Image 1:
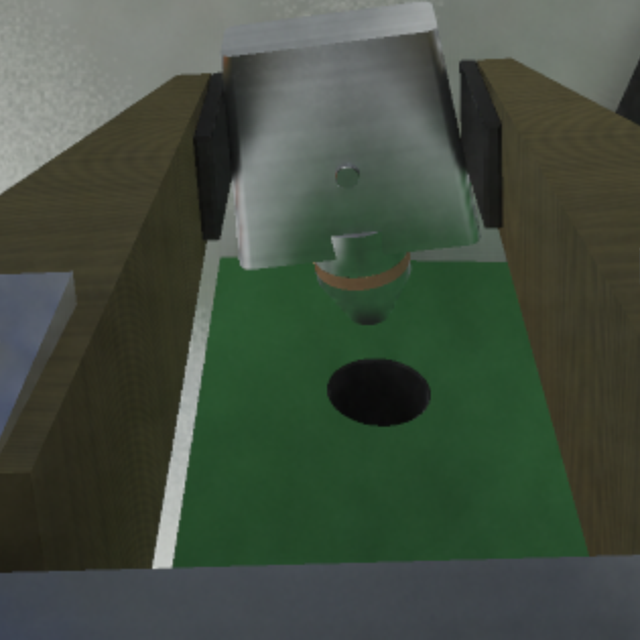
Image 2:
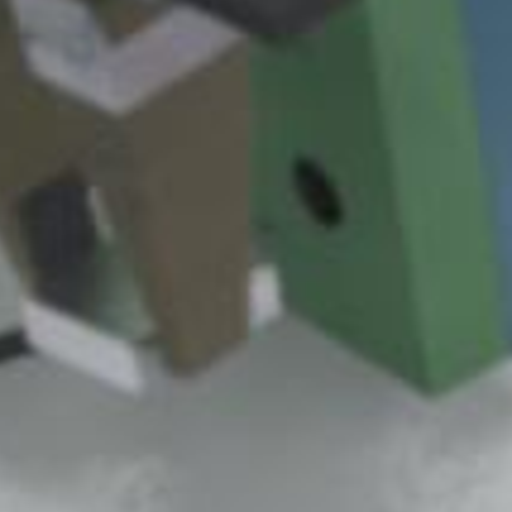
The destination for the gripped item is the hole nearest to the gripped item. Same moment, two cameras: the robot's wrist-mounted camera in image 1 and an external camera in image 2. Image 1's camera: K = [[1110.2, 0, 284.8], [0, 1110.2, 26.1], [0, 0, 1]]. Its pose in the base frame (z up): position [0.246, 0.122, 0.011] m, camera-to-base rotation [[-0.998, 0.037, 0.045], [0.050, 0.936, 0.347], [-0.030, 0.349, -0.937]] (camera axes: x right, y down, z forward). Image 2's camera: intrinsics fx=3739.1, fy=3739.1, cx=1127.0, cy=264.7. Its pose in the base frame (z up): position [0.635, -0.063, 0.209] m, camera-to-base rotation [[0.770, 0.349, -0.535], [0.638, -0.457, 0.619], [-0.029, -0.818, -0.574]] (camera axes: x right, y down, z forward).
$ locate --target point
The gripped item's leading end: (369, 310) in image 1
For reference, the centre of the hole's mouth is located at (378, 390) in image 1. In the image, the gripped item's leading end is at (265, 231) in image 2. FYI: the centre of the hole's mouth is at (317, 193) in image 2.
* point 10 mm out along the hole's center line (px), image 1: (381, 319)
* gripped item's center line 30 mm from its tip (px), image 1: (335, 79)
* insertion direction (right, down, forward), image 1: [0.00, 0.94, 0.35]
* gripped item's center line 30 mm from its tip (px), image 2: (111, 325)
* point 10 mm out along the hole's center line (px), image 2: (262, 222)
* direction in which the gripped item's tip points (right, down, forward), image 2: [0.56, -0.45, 0.70]
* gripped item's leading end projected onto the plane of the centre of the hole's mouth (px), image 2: (323, 200)
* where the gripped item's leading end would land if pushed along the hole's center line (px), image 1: (367, 386)
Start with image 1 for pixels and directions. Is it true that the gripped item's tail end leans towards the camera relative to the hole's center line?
yes
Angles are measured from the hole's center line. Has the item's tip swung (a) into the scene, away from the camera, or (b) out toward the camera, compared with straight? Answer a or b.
a
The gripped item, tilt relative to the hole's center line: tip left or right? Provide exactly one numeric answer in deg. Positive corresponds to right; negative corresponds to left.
8
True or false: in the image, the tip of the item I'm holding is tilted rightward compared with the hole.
True
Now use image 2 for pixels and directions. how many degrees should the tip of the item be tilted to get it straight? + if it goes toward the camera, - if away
+9°
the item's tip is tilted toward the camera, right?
no
